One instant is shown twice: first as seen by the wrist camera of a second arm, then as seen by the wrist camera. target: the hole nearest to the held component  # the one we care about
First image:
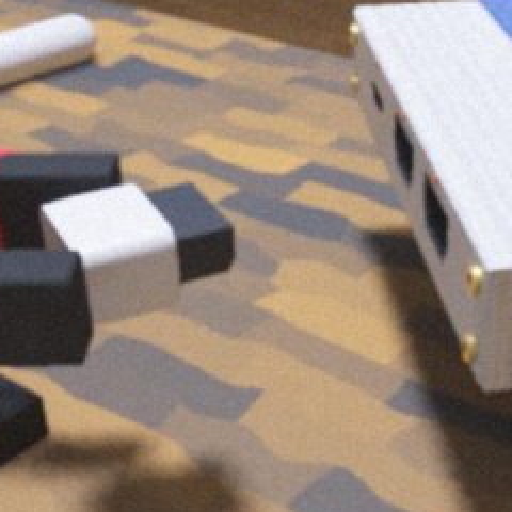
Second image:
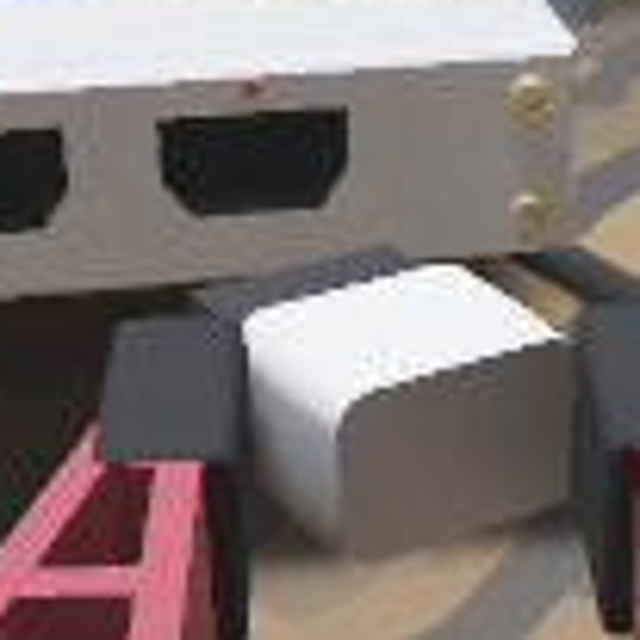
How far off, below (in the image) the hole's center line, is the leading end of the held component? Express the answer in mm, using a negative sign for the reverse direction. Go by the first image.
-1.7

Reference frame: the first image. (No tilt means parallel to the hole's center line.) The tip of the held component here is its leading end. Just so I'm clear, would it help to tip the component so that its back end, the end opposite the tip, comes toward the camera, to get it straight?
No

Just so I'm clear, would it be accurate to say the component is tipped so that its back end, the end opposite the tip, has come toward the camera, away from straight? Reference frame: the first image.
Yes

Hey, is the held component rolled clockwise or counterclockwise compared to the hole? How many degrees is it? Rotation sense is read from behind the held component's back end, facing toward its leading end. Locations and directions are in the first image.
0 degrees

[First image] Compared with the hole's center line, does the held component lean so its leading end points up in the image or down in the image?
up

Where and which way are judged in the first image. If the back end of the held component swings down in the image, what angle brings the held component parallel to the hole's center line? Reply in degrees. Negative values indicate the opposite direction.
-9
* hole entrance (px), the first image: [435, 219]
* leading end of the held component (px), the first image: [214, 228]
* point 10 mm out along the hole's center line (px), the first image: [384, 223]
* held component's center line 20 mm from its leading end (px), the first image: [112, 254]
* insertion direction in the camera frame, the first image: [0.99, -0.09, 0.13]
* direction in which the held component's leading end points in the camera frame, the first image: [0.87, -0.25, 0.42]
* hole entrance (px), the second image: [254, 163]
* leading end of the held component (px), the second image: [292, 322]
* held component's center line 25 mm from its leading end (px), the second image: [434, 430]
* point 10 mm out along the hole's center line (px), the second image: [265, 198]
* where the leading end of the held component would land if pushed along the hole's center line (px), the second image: [241, 154]
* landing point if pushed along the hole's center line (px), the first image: [433, 210]

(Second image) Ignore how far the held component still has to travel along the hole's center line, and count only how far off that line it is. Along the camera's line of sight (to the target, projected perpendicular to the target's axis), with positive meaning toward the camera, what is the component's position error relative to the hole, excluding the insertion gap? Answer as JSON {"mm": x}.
{"mm": 1.5}
